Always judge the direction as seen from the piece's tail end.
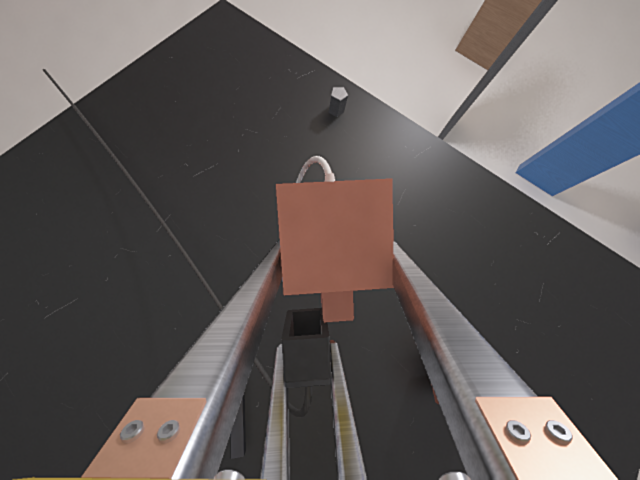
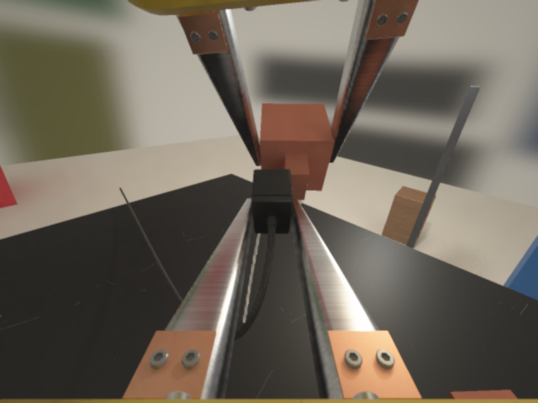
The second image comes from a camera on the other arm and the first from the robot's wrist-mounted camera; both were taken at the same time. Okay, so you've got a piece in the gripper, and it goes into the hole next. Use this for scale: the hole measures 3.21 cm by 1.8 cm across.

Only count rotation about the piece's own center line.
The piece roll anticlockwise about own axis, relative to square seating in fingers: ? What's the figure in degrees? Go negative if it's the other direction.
5
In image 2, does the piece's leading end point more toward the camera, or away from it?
toward
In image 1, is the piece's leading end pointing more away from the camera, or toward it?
away
